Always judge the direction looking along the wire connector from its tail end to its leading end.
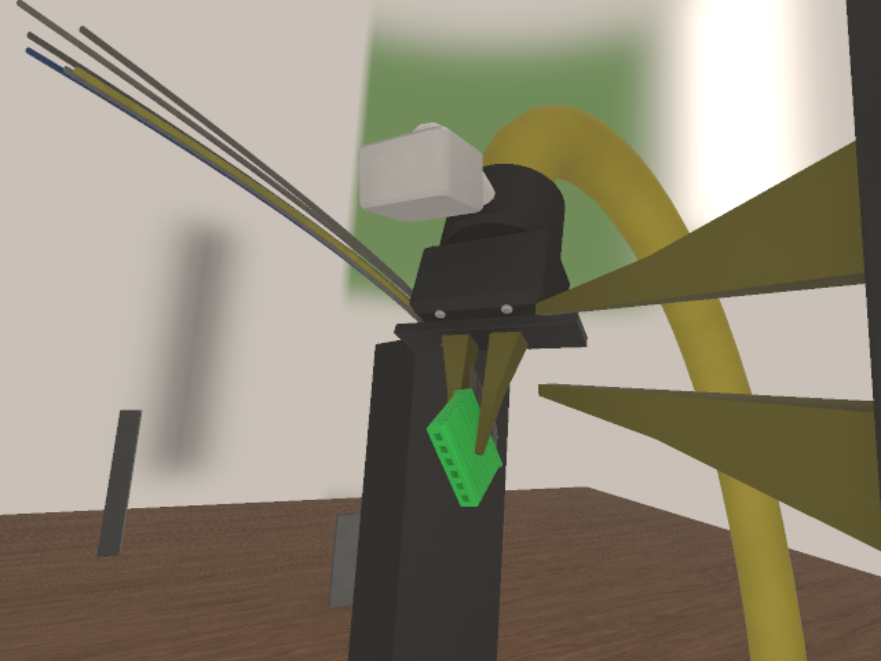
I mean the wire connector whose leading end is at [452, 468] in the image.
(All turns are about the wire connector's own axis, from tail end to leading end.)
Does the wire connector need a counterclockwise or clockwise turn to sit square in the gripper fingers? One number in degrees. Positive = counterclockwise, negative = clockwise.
10
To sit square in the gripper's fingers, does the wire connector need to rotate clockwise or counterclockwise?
counterclockwise
